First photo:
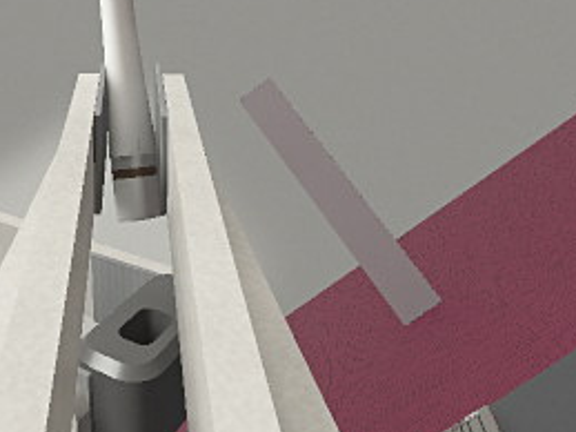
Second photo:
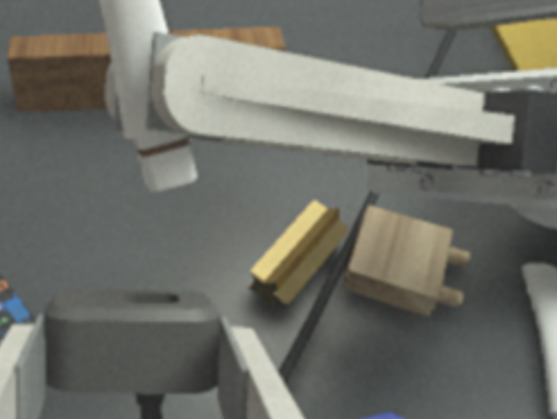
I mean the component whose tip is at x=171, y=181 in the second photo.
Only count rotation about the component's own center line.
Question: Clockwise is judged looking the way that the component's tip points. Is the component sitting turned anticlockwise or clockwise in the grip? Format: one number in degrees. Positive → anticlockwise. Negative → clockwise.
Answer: -30

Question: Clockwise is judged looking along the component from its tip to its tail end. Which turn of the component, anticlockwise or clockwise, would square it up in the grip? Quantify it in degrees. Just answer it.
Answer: Clockwise, 30 degrees
